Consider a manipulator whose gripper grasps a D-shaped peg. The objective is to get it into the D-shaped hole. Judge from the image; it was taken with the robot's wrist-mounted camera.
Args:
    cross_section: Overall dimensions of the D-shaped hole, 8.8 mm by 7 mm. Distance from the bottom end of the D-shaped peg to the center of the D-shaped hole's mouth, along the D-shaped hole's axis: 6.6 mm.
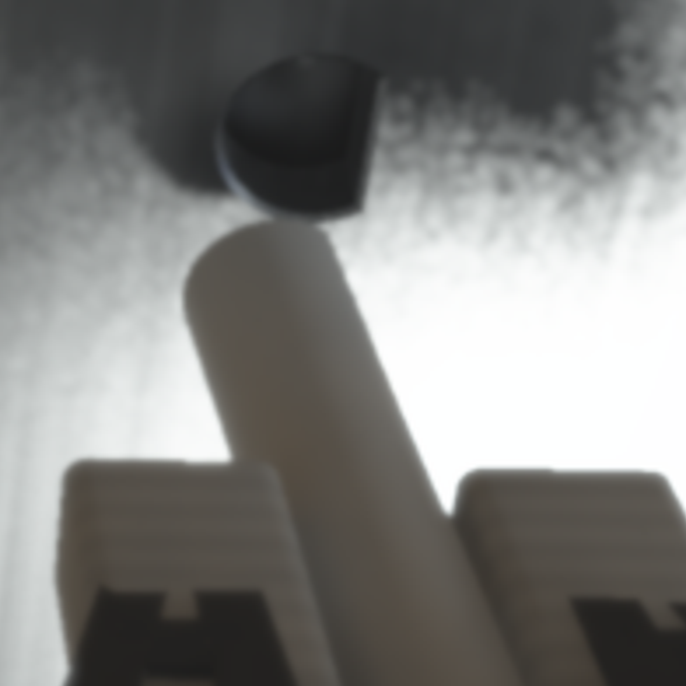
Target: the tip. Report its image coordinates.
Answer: (269, 292)

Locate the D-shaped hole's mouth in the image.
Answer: (314, 140)

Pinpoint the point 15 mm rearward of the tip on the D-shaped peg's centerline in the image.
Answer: (347, 497)

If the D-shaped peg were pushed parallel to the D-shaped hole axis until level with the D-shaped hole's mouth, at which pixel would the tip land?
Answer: (257, 222)

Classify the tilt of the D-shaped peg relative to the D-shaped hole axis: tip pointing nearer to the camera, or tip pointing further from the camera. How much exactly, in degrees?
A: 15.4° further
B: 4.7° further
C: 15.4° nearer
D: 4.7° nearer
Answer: D

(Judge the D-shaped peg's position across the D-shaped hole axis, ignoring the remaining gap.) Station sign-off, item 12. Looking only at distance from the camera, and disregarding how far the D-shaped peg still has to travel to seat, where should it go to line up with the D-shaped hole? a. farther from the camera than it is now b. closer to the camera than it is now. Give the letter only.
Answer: b

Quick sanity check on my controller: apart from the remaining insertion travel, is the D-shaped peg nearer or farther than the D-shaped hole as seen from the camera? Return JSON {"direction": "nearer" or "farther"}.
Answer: {"direction": "farther"}

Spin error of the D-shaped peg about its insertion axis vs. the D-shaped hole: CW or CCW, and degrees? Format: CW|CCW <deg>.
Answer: CCW 2.4

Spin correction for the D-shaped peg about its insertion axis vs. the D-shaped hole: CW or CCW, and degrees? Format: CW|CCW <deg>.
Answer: CW 2.4

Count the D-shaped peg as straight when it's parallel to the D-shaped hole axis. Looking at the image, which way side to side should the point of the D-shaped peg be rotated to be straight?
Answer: Right

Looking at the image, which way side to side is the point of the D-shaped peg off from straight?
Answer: Left

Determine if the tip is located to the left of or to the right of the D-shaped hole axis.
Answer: Left

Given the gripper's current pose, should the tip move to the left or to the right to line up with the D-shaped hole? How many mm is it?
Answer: 3.4 mm right

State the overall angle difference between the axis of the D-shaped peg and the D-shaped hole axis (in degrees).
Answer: 8.3
